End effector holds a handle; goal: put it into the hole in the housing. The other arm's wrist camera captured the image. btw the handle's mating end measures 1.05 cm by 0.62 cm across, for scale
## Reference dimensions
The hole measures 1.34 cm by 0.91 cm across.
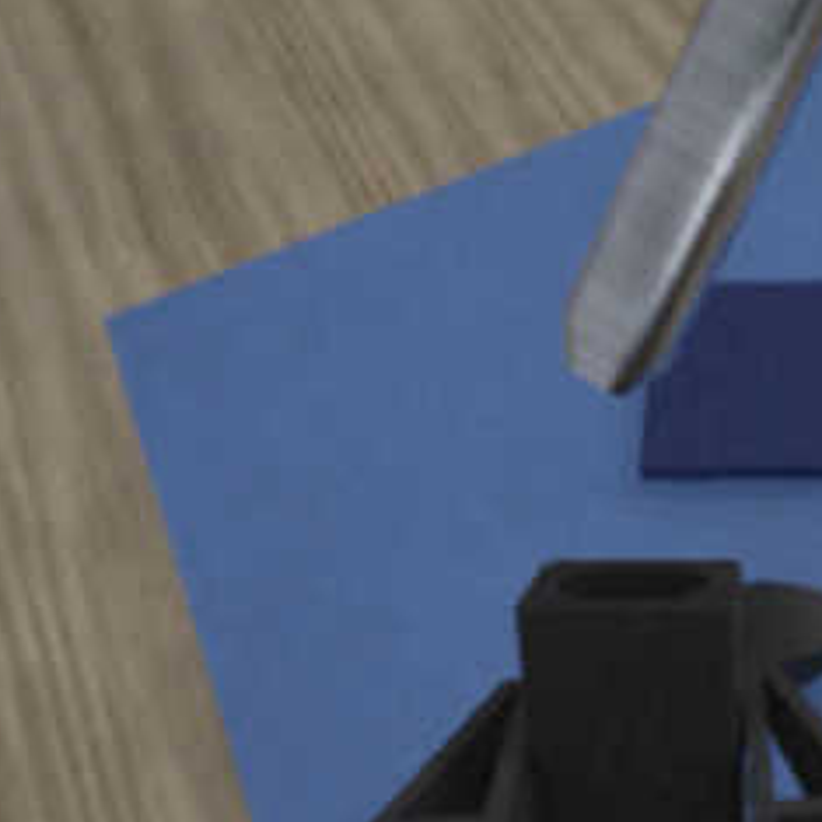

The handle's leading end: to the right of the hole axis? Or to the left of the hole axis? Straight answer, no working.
Left
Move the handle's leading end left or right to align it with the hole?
Right
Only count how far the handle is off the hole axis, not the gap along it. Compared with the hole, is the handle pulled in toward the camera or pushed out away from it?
Pushed out
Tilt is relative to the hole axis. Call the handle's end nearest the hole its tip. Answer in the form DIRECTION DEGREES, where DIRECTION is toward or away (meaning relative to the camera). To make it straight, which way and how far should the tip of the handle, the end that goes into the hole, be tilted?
toward 7
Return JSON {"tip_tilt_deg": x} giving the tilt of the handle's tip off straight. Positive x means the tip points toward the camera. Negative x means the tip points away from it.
{"tip_tilt_deg": -7}
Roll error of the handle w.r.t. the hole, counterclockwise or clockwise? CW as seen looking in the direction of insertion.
Clockwise
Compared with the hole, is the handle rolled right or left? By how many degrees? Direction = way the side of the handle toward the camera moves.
17° left
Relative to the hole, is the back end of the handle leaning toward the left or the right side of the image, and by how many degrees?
Toward the right side, 28 degrees
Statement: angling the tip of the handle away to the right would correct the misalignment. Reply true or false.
true
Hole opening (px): (633, 583)
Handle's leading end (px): (596, 379)
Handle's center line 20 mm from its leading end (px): (700, 161)
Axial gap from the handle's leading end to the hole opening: 16.9 mm
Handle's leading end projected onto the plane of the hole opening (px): (608, 565)
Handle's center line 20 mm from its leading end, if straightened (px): (580, 130)
